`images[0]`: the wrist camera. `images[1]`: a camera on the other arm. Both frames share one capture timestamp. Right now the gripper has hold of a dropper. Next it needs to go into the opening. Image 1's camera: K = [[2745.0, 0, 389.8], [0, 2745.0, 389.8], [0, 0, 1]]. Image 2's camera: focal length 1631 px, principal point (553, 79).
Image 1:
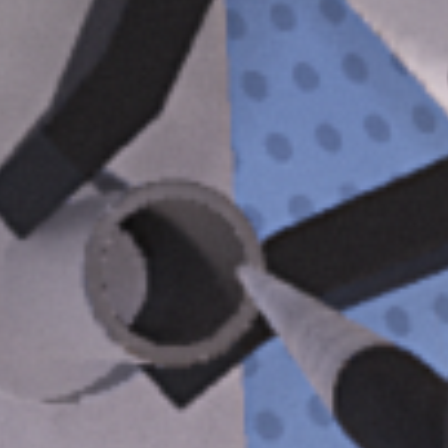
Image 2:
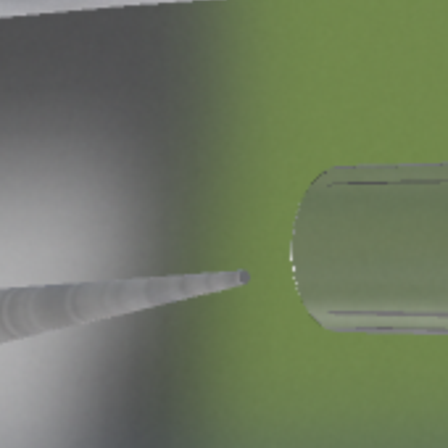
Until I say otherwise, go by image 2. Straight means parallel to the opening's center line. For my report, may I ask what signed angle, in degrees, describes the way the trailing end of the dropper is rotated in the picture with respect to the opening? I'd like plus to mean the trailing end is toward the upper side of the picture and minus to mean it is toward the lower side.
-7°

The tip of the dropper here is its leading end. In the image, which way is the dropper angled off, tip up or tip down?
Tip up

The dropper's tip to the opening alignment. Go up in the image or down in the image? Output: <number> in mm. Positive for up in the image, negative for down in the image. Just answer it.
3.0

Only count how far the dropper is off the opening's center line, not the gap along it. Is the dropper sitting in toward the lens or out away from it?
in

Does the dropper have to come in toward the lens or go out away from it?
out

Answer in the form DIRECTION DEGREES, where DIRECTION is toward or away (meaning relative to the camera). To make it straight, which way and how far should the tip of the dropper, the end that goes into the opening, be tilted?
away 9

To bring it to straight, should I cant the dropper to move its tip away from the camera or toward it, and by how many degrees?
Tip away from the camera, 9°
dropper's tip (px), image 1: (244, 270)
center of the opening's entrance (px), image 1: (175, 272)
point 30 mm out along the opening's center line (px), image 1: (247, 266)
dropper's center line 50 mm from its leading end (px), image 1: (379, 392)
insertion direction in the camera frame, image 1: [-0.27, -0.02, 0.96]
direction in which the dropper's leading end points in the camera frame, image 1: [-0.24, -0.21, 0.95]
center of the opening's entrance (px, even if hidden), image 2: (339, 248)
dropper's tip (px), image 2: (244, 277)
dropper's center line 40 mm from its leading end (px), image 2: (16, 313)
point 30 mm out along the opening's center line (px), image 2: (121, 248)
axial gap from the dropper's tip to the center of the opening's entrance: 10.0 mm
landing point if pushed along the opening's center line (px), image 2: (322, 277)
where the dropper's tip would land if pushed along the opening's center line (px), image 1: (220, 272)
